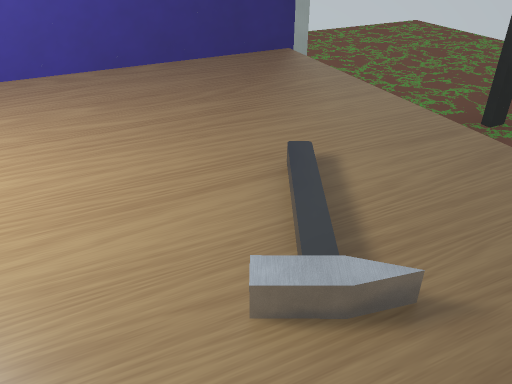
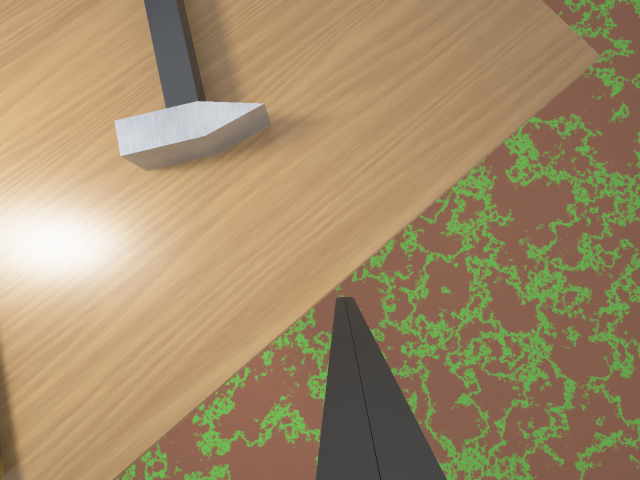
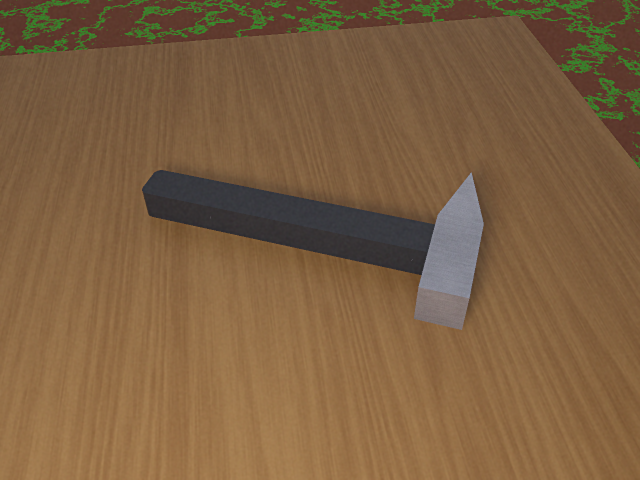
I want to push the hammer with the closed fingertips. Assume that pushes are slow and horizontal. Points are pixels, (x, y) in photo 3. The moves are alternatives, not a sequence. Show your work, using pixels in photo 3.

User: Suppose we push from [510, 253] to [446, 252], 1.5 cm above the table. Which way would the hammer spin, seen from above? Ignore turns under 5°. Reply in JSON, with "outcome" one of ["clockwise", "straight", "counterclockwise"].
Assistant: Center of mass: [434, 251]
Looking along the push, its line passes 0.1 cm left of the center of mass.
That leaves almost no lever to turn it.
Answer: {"outcome": "straight"}

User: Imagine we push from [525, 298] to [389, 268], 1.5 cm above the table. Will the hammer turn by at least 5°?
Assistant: Center of mass: [434, 251]
Looking along the push, its line passes 2.5 cm left of the center of mass.
Pushing on the left turns it clockwise.
Answer: Yes

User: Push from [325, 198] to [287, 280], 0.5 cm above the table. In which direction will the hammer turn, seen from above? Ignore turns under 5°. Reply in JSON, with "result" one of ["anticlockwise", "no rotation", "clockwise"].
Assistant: Center of mass: [434, 251]
Looking along the push, its line passes 9.3 cm right of the center of mass.
Pushing on the right turns it counterclockwise.
Answer: {"result": "anticlockwise"}
